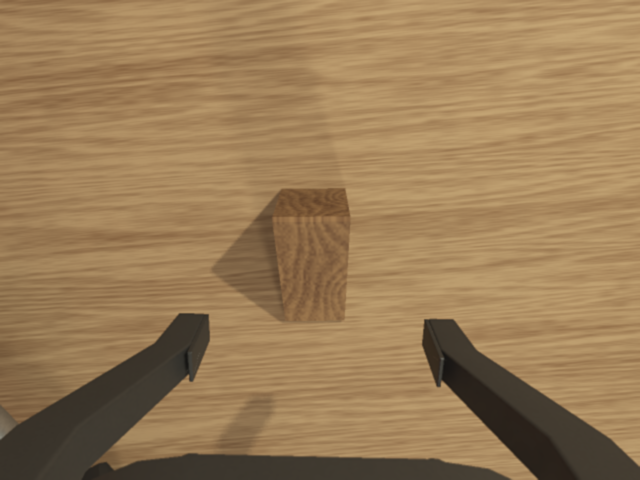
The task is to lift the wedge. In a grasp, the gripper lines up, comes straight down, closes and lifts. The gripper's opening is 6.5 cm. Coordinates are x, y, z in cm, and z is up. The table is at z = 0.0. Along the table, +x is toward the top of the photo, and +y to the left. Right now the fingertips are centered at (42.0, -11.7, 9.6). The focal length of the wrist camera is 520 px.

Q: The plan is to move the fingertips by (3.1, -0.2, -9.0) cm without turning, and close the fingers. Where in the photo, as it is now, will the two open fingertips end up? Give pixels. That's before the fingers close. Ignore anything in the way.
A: (249, 170) and (394, 173)

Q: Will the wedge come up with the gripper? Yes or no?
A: No
